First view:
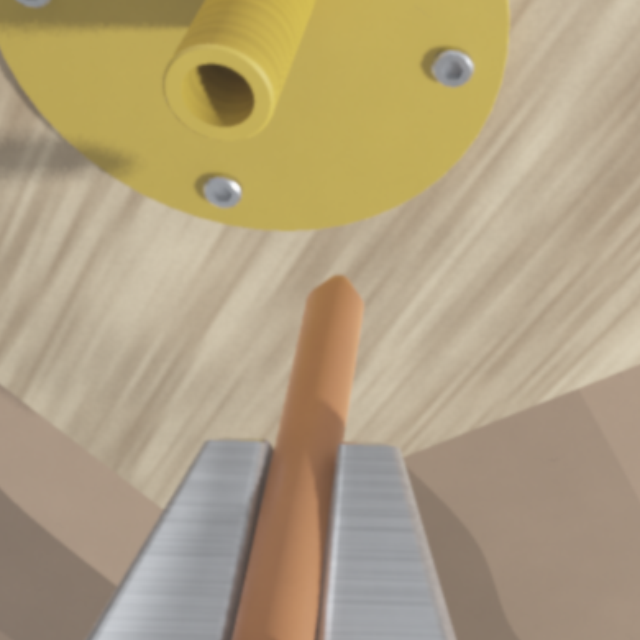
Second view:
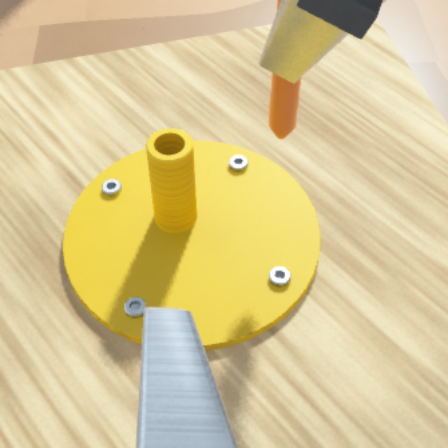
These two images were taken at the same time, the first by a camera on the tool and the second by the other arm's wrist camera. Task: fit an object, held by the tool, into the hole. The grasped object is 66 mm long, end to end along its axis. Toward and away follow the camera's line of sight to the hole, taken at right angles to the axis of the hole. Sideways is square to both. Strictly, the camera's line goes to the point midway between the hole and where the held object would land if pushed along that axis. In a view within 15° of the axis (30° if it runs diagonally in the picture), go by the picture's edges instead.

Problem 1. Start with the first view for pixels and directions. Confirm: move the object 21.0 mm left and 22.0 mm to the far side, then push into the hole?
Not yet. That move goes the wrong way. Move the object 21.0 mm left and 22.0 mm to the near side. Then guide it straight in.
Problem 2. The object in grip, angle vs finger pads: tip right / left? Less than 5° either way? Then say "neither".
neither
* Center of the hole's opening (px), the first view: (218, 96)
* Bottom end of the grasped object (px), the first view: (339, 282)
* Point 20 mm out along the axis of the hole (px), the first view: (170, 195)
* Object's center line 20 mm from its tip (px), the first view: (318, 394)
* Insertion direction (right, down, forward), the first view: [0.01, -0.62, 0.78]
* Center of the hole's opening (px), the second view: (169, 143)
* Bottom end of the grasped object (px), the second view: (281, 135)
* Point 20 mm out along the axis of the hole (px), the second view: (164, 88)
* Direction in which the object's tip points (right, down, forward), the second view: [0.02, 0.70, 0.72]
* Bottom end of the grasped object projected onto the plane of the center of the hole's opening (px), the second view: (281, 135)
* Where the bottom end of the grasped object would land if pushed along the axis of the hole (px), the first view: (339, 281)
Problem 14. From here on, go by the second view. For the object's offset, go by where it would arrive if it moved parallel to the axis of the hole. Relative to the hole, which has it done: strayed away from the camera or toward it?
away
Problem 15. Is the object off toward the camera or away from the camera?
away from the camera
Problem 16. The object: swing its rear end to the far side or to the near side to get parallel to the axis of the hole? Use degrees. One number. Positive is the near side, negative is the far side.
1
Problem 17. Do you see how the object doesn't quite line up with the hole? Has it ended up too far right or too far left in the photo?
It's ended up too far right.
